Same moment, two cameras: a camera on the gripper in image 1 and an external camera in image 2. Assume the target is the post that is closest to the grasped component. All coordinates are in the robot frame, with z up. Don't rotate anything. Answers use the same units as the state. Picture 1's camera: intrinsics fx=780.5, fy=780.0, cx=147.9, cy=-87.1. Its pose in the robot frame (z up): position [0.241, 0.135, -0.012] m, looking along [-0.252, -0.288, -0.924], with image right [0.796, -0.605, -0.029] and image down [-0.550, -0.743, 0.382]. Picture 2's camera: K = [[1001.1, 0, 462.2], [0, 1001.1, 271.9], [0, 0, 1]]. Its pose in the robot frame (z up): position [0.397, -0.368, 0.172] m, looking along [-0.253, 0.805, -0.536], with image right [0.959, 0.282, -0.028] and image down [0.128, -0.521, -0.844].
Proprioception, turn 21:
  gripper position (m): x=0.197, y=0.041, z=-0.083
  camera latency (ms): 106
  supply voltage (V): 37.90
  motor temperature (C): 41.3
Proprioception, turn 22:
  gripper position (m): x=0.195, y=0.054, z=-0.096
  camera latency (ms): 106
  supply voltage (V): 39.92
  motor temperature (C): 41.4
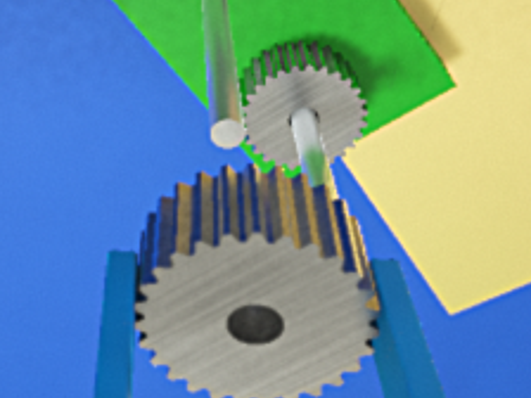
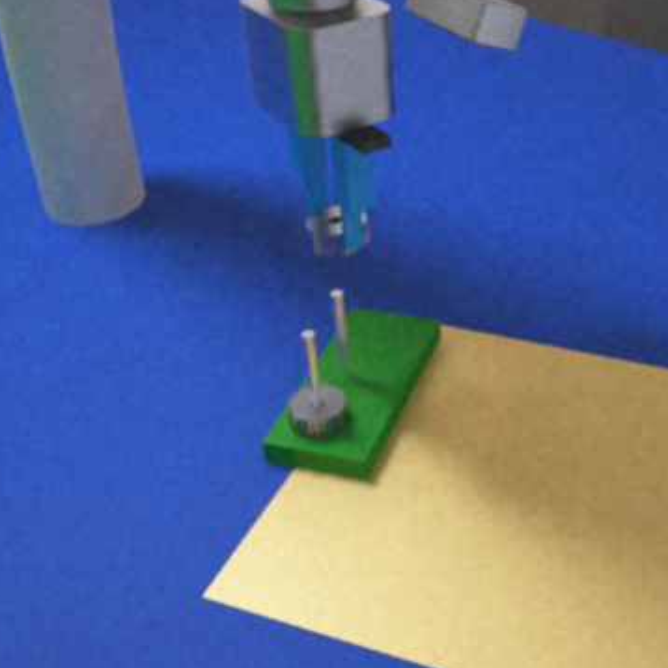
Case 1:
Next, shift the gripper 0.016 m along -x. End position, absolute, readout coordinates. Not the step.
x=0.179, y=0.054, z=-0.096

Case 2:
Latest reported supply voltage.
39.92 V
